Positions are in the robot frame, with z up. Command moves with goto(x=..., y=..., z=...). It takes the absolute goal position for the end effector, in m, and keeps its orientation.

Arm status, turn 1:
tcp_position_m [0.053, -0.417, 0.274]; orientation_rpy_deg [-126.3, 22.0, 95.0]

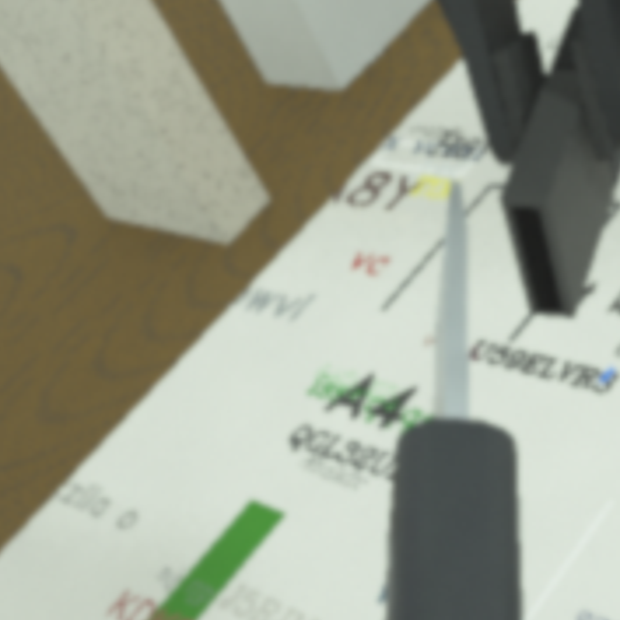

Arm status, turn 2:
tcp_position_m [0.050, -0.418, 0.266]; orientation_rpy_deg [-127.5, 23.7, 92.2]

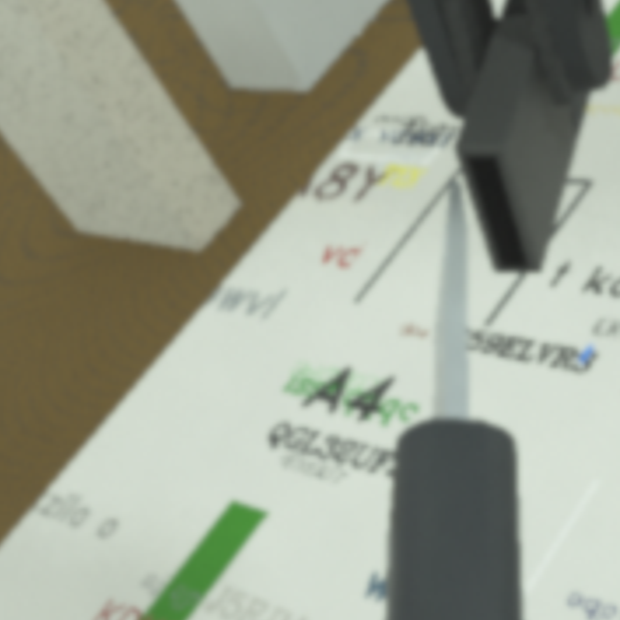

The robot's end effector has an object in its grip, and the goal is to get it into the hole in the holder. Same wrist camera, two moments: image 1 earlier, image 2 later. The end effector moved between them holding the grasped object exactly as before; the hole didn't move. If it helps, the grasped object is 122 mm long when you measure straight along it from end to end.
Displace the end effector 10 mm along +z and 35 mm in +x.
goto(x=0.085, y=-0.418, z=0.276)

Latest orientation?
[-127.5, 23.7, 92.2]

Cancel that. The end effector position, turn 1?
[0.053, -0.417, 0.274]
